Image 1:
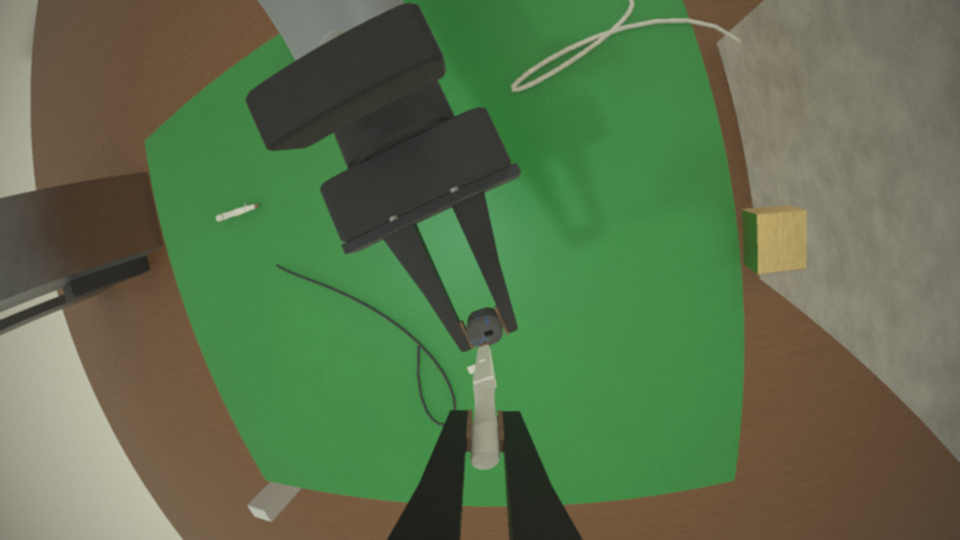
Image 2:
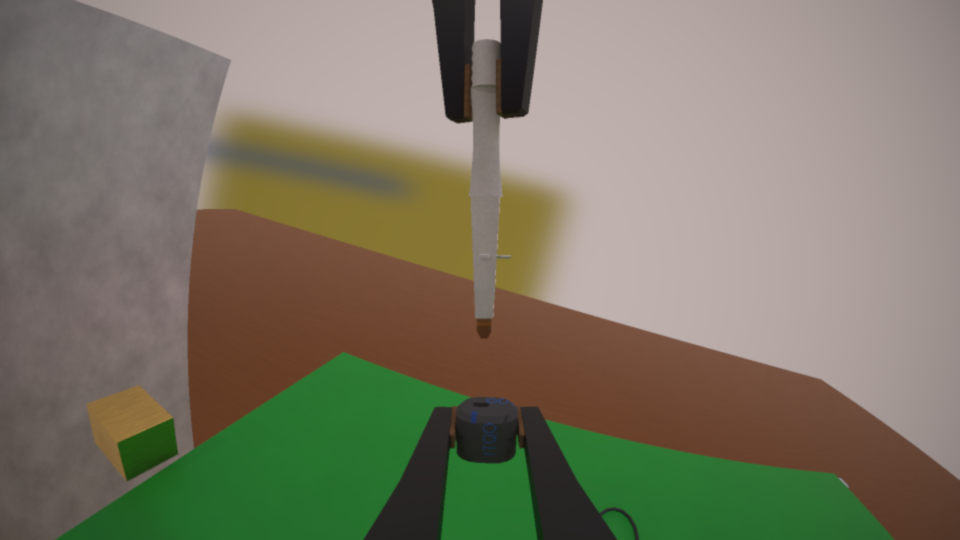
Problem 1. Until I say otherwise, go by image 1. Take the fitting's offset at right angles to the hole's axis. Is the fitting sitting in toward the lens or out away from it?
in

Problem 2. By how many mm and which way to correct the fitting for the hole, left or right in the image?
2.5 mm right

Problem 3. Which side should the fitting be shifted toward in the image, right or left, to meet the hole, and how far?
Right, 2.5 mm

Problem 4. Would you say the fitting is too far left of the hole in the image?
Yes
